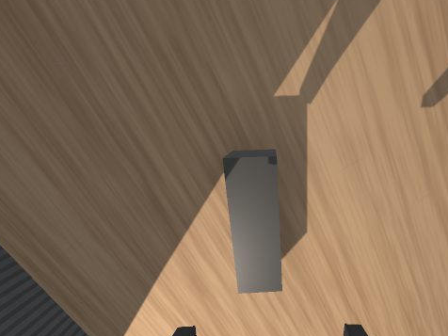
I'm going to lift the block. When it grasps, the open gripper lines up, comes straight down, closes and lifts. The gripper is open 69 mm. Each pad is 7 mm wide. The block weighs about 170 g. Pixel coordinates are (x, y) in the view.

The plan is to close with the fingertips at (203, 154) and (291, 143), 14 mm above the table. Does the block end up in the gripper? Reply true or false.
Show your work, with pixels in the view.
Way in: clear.
The fingers overlap it by 37 mm from their tips.
Width at the pads: 35 mm
Once gripped, the pads press on it about 15° from head-on.
Weight: about 170 g
Center of mass: (257, 219), 53 mm horizontally from the middle of where it's gripped
The pads can hold that.
Answer: true
